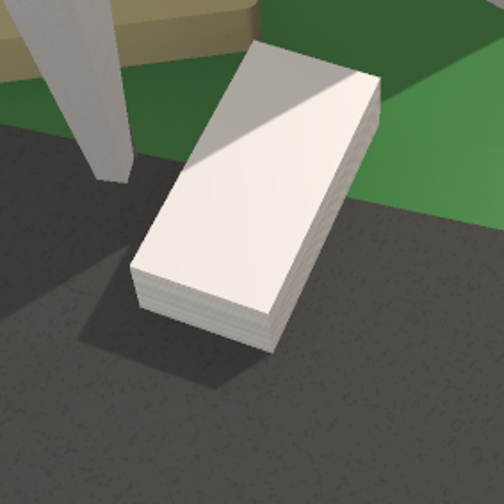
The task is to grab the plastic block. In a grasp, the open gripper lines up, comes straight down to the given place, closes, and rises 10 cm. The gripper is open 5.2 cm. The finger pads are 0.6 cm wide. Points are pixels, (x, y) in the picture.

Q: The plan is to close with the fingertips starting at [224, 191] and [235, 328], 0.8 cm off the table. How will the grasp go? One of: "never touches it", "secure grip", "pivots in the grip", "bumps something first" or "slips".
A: bumps something first
